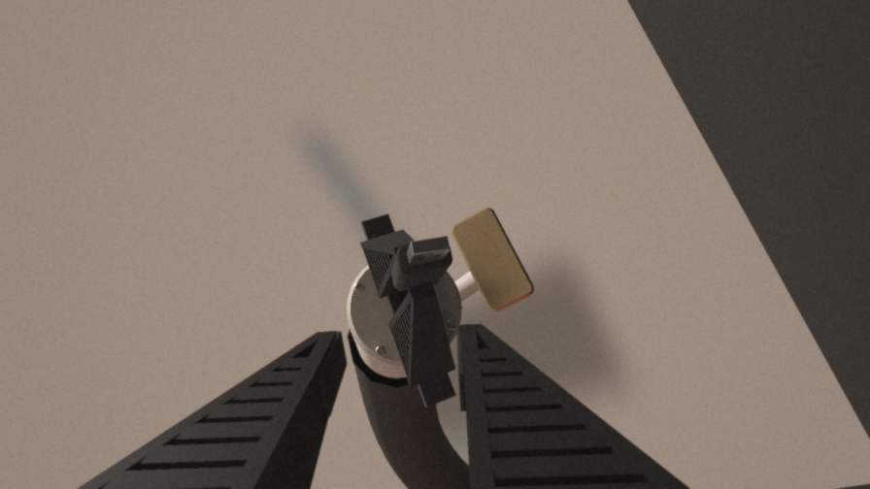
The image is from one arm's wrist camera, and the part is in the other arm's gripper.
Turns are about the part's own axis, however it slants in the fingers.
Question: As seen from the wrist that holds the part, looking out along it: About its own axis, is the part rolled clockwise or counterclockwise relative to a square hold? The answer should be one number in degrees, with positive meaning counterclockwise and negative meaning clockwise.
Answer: 8
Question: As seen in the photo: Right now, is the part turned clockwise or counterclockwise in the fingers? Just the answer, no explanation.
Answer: clockwise
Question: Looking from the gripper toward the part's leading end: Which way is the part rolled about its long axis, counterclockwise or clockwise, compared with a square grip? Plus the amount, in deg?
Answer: 8 degrees counterclockwise
